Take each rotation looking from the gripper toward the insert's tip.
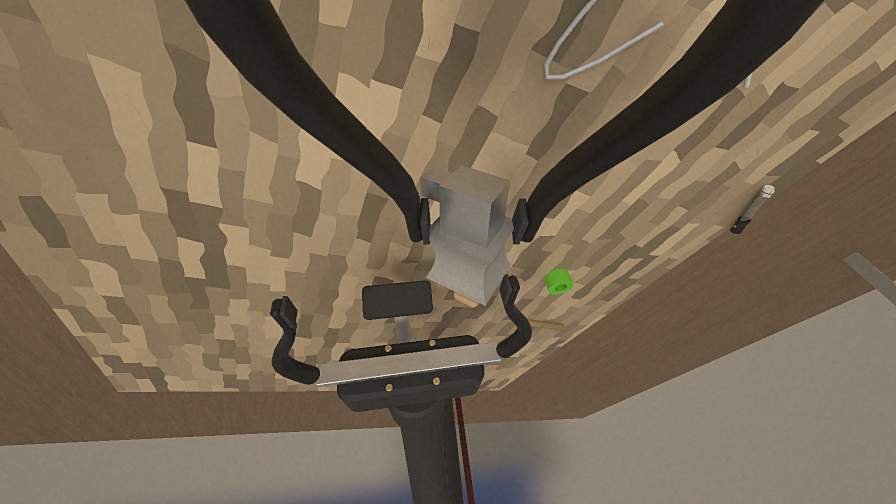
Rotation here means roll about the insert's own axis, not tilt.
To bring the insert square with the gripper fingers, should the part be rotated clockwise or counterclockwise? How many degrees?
counterclockwise, 30.7 deg
